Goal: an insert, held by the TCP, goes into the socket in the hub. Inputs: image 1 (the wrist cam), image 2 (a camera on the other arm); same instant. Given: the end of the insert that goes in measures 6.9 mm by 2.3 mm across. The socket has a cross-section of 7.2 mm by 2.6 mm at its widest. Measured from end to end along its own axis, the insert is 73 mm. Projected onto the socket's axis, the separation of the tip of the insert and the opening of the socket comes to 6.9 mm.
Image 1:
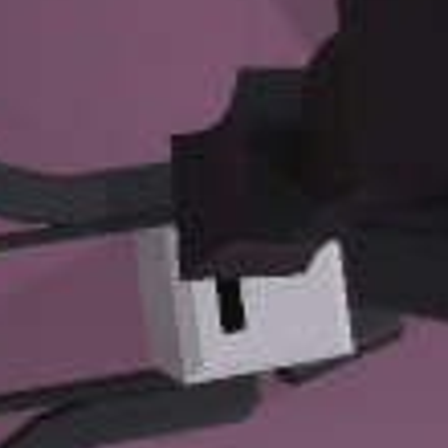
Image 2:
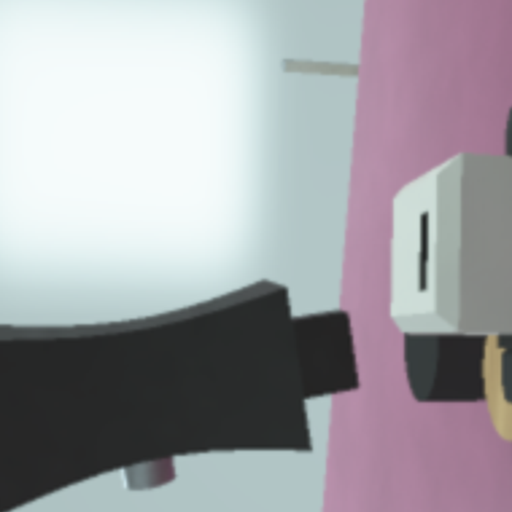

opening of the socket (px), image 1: (229,297)
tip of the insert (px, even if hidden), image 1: (222,214)
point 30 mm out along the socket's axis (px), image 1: (339,331)
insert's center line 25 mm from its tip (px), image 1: (302,165)
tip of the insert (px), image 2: (351,348)
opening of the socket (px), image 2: (423,251)
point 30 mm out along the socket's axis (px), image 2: (75,235)
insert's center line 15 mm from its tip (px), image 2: (176,380)
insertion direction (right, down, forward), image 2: [0.97, 0.03, 0.25]
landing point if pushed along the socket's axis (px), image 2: (427,349)
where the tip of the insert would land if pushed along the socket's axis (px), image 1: (202,212)

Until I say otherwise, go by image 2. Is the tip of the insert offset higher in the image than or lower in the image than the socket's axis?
lower

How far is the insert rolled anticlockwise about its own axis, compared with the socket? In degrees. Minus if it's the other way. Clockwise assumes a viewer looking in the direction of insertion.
-7

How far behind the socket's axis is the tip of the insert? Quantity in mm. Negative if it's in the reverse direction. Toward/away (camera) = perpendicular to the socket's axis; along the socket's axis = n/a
-2.1

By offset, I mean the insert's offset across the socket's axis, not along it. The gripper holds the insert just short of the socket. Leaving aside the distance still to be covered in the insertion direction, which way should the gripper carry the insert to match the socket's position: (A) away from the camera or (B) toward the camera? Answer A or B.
A

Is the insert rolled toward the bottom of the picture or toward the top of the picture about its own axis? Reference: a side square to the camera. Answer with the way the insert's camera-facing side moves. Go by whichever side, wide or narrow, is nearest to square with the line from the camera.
down

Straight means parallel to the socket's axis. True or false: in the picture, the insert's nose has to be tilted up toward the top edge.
False

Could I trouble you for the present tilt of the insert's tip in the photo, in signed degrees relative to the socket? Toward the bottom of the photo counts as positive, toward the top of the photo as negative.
-11°

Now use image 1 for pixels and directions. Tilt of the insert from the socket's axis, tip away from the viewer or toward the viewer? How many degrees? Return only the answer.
4° away

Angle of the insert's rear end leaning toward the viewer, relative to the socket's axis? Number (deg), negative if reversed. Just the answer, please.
4
